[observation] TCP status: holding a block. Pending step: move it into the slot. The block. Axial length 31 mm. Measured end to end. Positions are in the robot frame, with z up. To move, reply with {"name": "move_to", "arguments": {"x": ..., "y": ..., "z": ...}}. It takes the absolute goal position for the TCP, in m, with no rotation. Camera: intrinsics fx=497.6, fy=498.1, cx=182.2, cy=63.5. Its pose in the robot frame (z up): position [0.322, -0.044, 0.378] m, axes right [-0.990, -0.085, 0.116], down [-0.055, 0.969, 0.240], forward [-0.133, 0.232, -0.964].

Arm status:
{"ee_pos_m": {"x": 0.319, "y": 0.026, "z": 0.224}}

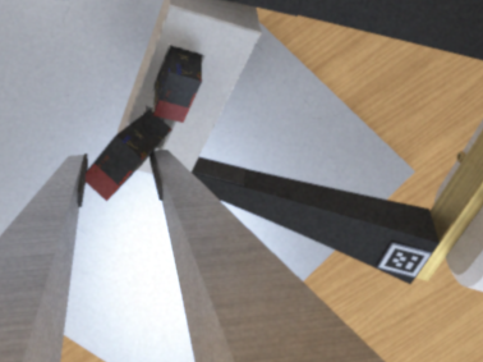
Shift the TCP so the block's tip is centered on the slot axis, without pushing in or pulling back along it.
{"name": "move_to", "arguments": {"x": 0.316, "y": 0.029, "z": 0.223}}
